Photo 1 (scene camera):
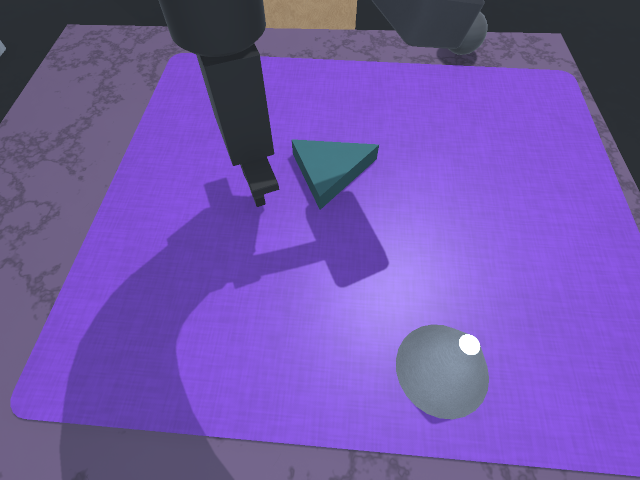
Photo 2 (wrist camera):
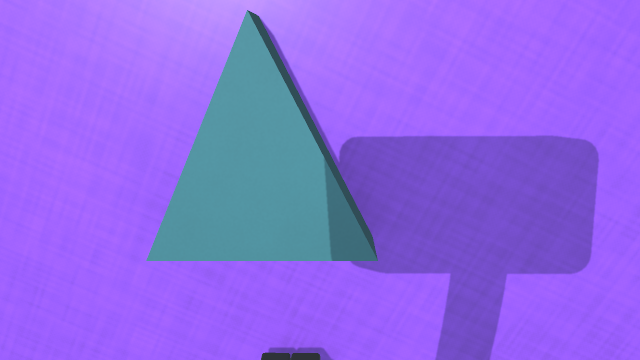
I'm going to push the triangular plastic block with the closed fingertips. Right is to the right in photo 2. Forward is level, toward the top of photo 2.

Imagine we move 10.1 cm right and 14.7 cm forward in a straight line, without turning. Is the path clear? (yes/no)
no
